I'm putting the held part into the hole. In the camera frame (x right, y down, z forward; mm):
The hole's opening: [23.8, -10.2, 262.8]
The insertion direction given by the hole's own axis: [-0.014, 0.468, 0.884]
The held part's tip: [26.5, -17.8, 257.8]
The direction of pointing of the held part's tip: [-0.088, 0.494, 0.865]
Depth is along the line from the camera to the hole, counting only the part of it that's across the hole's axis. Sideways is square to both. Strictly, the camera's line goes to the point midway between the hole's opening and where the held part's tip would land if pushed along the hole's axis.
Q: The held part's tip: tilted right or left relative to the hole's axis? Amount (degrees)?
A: left, 4°
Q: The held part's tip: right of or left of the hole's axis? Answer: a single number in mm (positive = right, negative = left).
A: 1.6
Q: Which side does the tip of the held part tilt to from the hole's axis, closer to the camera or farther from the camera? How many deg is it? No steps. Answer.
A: closer, 3°
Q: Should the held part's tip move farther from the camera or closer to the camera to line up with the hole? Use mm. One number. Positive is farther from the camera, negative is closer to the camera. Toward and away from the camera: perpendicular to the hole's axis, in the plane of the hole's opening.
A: -4.8
